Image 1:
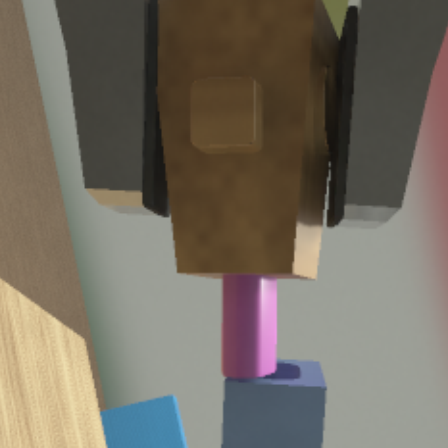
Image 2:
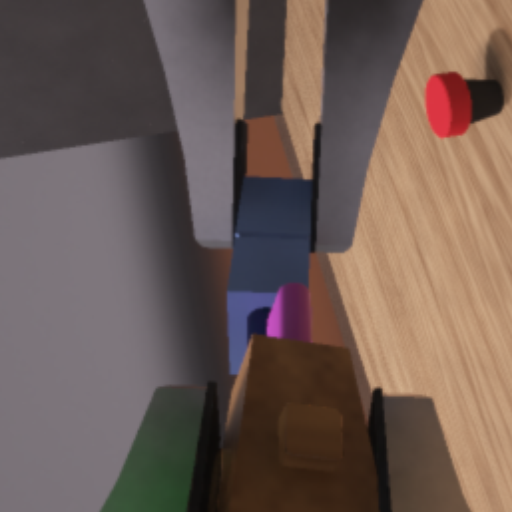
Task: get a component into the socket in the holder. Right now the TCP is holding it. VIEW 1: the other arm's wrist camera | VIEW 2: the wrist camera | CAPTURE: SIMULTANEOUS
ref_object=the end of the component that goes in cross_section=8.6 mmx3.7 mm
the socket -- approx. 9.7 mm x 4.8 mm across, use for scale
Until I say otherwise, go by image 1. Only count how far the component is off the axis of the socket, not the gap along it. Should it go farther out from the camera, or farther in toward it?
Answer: Farther out from the camera, 6 mm.

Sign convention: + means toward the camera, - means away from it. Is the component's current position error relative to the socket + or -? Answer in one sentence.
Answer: The error is +.

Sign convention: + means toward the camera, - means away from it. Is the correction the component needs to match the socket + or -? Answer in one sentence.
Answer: The correction is -.

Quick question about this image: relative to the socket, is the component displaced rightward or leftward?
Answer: It's displaced leftward.

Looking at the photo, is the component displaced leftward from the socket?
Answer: Yes

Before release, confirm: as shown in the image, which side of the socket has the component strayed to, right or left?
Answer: Left

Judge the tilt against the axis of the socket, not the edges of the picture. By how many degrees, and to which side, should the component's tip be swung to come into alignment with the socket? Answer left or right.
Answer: 2 degrees, left

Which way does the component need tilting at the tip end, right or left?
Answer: Left

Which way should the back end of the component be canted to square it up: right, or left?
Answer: It should be canted right.

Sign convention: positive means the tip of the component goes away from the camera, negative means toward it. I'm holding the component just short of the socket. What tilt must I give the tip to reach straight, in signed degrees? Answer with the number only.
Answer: 6
